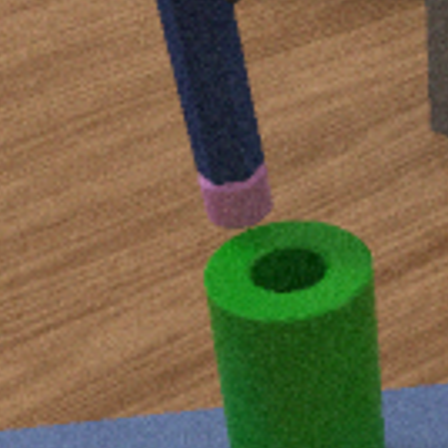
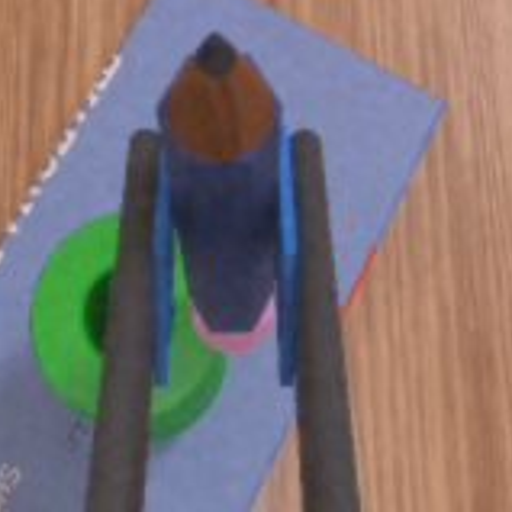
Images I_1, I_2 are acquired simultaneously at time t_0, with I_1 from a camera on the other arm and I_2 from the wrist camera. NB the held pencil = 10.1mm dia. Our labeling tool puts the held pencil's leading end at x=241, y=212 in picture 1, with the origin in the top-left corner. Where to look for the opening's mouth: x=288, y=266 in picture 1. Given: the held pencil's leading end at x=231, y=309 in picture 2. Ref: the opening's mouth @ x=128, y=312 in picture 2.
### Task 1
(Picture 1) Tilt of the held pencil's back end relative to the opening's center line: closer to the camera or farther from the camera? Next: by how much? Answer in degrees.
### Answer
3° closer

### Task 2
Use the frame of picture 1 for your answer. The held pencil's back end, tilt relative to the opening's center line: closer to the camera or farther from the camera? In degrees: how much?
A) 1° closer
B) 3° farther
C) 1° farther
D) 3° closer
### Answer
D

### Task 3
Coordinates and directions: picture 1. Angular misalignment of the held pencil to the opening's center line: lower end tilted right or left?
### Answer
right

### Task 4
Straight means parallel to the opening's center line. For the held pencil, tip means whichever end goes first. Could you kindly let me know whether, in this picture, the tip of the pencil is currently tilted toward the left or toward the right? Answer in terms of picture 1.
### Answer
The tip is tilted toward the right.

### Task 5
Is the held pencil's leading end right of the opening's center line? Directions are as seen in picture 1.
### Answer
no

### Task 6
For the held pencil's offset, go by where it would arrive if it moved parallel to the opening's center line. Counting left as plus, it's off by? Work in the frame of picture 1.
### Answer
5.9 mm

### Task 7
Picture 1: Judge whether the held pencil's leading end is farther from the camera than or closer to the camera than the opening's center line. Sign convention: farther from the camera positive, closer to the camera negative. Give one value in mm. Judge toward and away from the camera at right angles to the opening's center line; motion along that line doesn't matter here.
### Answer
11.4
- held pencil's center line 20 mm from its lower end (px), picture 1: x=216, y=99
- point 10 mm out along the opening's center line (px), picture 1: x=281, y=208
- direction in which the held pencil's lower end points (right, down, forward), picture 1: [0.12, 0.77, 0.62]
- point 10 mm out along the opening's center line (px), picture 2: x=122, y=301
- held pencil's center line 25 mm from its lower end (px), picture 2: x=228, y=257
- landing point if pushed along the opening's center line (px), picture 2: x=231, y=312
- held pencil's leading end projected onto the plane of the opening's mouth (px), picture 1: x=243, y=227
